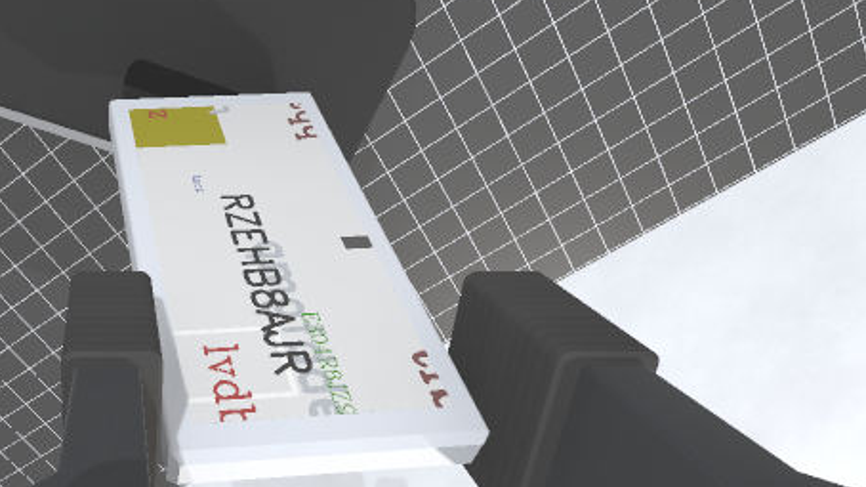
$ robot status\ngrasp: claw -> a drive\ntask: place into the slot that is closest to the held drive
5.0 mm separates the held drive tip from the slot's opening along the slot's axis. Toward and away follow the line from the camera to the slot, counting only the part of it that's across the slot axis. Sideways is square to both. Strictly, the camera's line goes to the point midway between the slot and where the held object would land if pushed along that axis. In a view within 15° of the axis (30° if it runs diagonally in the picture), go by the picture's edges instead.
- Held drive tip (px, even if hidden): (208, 108)
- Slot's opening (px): (223, 114)
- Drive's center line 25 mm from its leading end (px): (234, 183)
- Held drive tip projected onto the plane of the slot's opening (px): (205, 101)
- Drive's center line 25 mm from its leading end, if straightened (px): (225, 145)

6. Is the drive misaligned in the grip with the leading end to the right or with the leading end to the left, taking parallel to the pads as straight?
Left

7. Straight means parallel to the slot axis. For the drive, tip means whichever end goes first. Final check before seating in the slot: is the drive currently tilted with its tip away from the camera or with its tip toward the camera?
It is tilted with its tip 17° toward the camera.

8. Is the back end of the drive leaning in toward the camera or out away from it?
away

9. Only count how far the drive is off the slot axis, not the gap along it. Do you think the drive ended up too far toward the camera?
Yes

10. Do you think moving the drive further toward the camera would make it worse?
Yes

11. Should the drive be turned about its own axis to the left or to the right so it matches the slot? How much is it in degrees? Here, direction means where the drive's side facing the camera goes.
18° right

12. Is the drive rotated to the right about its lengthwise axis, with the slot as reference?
No
